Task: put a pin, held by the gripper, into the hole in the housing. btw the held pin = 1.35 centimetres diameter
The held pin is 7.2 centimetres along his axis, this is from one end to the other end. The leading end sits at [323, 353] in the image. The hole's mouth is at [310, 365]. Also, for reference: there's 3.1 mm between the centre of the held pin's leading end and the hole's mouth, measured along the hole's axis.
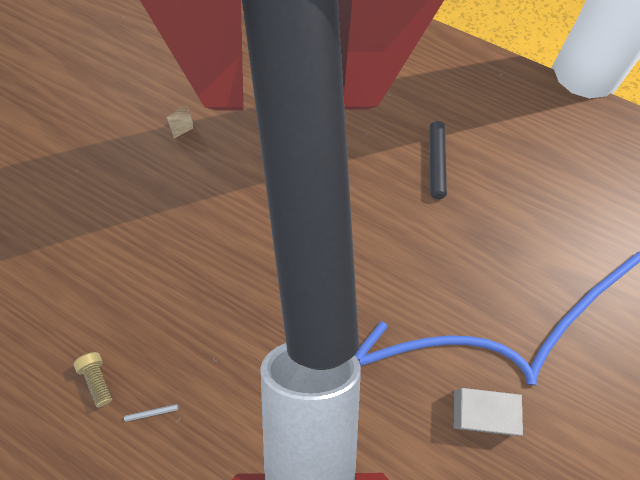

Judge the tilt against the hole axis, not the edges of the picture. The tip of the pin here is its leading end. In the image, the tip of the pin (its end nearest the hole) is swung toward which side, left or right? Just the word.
right
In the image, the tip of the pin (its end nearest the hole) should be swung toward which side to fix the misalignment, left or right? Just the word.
left
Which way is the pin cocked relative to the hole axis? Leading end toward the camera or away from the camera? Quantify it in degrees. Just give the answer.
Away, 1.3°
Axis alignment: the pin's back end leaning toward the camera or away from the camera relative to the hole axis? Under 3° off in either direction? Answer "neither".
neither
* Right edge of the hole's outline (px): [350, 365]
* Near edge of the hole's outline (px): [309, 391]
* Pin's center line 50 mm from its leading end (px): [297, 75]
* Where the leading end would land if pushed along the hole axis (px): [323, 367]
